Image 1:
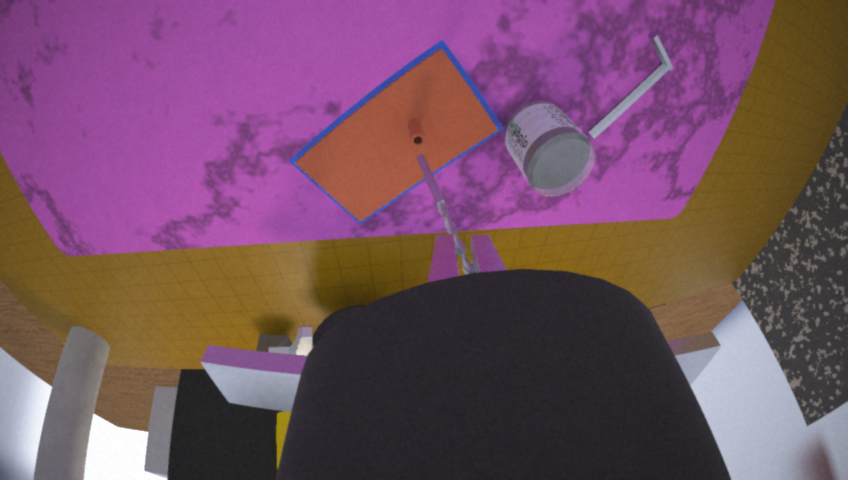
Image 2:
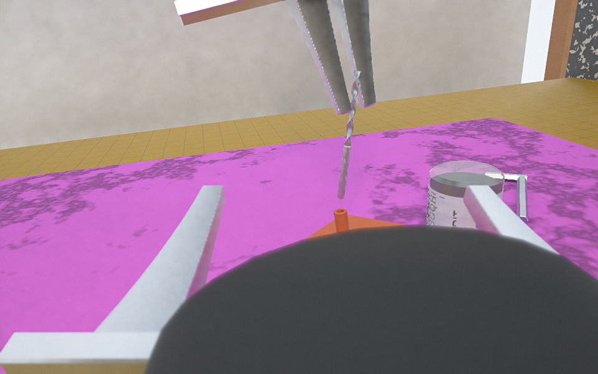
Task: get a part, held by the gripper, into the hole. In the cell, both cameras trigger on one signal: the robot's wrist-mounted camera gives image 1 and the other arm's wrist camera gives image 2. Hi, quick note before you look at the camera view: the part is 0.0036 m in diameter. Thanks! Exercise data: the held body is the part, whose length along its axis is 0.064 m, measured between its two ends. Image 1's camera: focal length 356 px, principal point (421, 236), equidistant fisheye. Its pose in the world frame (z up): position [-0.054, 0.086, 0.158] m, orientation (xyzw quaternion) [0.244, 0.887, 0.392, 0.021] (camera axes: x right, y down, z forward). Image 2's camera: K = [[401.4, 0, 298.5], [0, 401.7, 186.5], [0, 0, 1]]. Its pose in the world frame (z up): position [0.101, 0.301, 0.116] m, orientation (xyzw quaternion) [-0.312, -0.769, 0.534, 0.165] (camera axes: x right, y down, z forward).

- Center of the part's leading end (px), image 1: (420, 156)
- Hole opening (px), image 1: (418, 140)
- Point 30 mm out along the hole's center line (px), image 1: (425, 175)
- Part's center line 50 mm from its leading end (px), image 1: (460, 250)
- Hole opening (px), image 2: (340, 210)
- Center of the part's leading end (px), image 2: (340, 197)
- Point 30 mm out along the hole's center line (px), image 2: (333, 156)
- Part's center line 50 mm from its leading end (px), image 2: (353, 101)
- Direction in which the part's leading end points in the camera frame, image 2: [-0.07, 0.89, 0.45]
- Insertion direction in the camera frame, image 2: [0.15, 0.94, 0.31]
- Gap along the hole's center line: 8.6 mm
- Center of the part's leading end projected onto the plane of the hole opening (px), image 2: (342, 213)
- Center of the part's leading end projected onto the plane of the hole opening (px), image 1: (418, 147)
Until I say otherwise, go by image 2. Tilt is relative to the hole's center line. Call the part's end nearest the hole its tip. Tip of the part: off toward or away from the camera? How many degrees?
Away, 8°
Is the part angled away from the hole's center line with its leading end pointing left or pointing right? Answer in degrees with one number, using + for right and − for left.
-13
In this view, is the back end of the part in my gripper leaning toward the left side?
No
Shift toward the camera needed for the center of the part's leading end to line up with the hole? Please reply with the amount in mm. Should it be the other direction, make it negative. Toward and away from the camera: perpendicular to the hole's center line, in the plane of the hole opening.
-3.4
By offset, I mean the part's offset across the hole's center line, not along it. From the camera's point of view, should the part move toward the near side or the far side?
Toward the far side.
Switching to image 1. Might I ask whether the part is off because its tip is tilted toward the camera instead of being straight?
Yes
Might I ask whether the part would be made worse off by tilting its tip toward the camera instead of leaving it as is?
Yes
